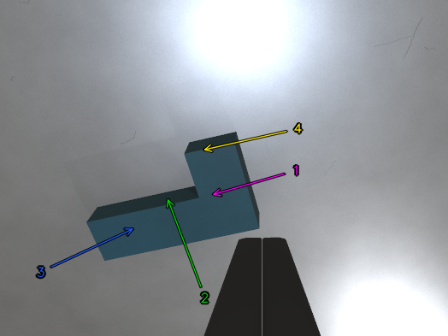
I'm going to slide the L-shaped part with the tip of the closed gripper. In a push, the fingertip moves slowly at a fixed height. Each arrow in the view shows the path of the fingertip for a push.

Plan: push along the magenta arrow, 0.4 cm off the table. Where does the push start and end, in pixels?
From [284, 173] to [213, 194]

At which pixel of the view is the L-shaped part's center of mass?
[185, 206]

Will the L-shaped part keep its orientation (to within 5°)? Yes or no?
Yes
